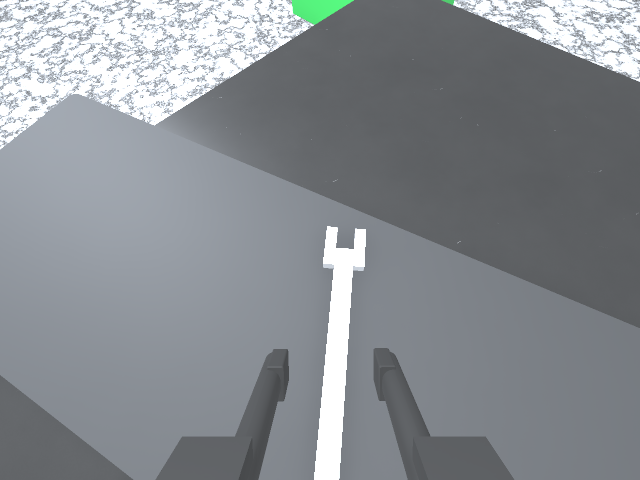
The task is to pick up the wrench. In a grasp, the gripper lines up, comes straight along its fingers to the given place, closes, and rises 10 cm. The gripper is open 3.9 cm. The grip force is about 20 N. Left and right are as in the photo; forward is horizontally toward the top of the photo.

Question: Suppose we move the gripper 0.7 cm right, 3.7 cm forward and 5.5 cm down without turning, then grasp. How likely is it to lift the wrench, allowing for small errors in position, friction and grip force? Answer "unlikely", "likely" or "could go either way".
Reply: could go either way
